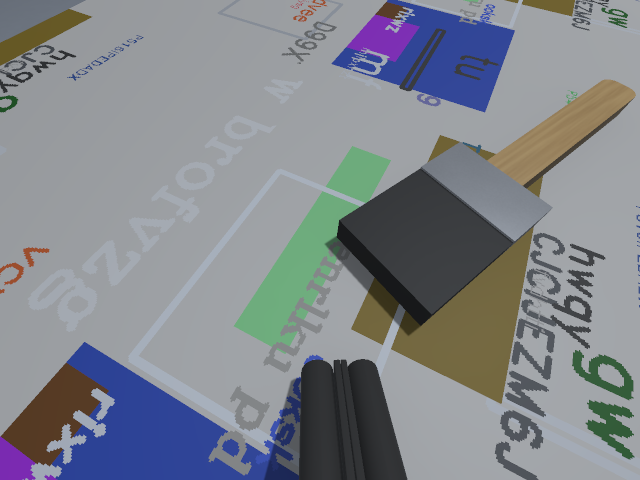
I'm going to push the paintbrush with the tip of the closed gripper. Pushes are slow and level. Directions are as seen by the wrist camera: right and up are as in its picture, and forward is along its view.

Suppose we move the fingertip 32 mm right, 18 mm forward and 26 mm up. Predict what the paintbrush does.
It slides along with almost no turn.

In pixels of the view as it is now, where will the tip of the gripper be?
(425, 283)
